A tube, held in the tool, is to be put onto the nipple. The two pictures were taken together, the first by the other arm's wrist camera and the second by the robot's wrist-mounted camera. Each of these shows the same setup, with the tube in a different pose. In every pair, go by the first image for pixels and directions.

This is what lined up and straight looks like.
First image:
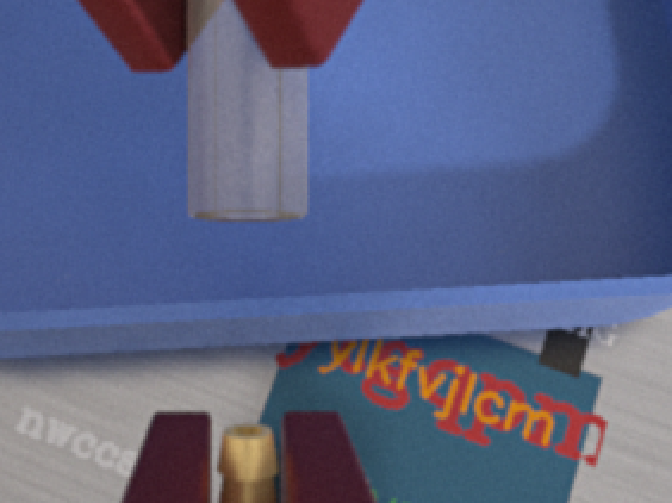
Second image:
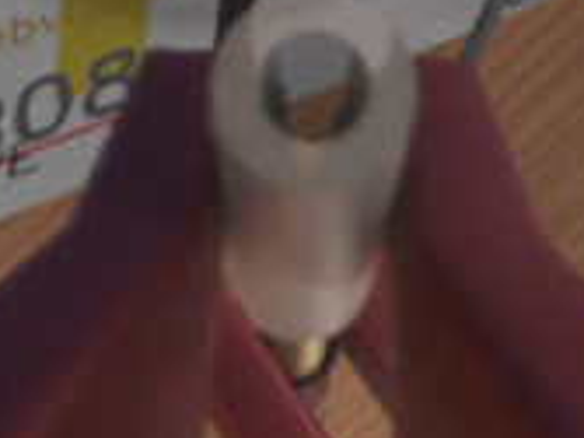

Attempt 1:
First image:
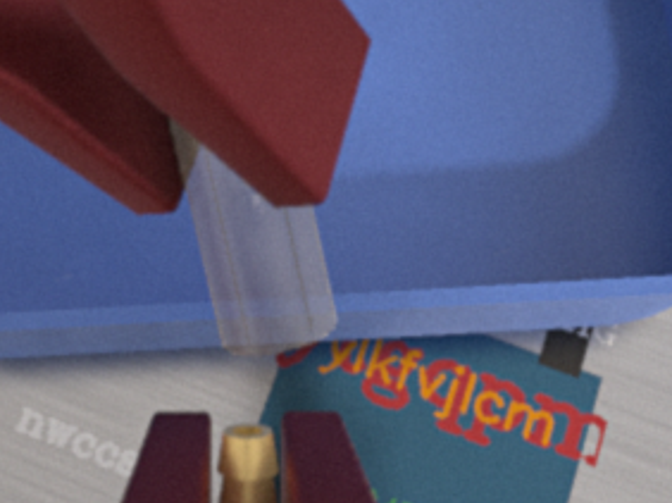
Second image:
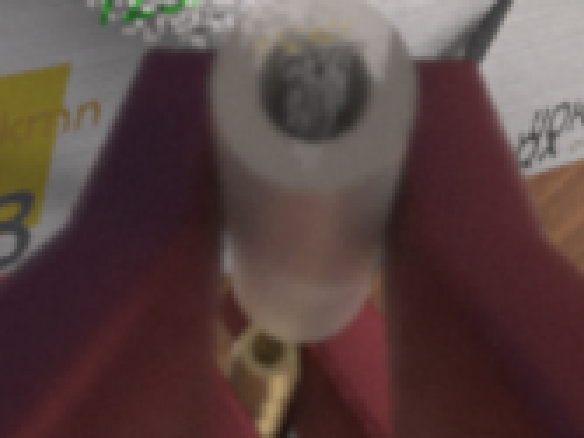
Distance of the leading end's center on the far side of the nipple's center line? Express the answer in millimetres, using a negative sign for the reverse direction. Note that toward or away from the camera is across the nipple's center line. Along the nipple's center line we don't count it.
1
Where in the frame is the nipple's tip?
[247, 430]
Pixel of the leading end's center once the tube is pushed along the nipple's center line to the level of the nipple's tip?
[280, 426]
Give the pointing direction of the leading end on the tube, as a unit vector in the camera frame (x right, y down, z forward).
[0.22, 0.97, 0.10]
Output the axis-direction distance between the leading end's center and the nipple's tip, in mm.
9 mm
